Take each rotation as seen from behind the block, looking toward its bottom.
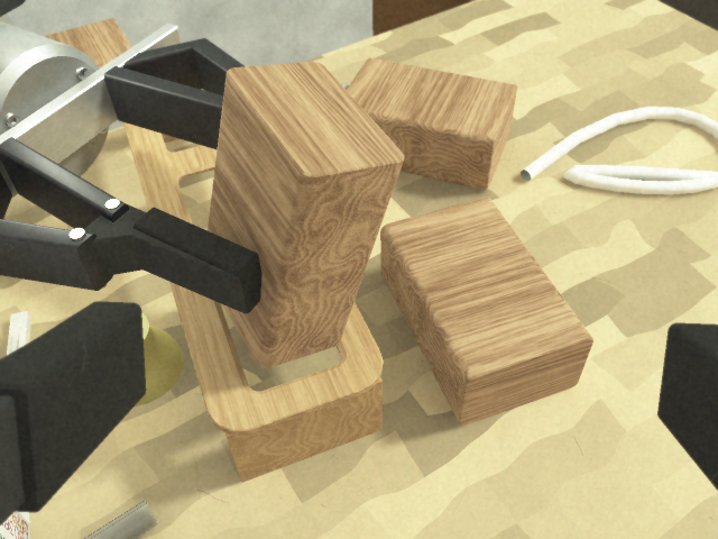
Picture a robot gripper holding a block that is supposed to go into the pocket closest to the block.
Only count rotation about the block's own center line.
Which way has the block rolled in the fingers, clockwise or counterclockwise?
clockwise

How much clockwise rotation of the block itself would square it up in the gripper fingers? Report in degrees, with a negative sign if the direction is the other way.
-29.1
